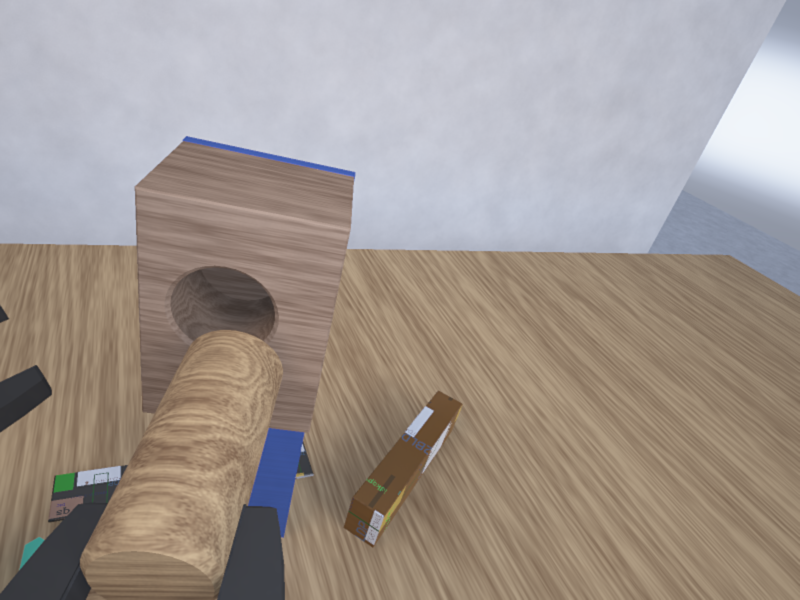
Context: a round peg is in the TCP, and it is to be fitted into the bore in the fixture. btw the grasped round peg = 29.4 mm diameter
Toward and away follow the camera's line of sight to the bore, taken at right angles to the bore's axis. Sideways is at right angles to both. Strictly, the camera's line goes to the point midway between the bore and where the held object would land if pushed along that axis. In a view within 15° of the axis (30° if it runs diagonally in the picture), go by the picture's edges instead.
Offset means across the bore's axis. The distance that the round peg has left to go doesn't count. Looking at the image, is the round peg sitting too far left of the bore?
No
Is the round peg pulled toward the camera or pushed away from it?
pushed
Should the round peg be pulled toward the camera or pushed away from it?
pulled
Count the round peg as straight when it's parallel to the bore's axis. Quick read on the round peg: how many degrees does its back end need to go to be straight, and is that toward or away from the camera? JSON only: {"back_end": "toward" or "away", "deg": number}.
{"back_end": "toward", "deg": 3}
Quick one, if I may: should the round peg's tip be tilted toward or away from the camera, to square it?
Away
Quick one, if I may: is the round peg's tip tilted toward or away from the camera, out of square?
Toward
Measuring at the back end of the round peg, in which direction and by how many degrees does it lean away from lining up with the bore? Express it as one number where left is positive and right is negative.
+2°
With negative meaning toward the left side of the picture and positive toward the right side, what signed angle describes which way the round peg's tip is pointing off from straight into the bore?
+2°
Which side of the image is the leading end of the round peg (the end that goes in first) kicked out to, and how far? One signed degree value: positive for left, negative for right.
-2°
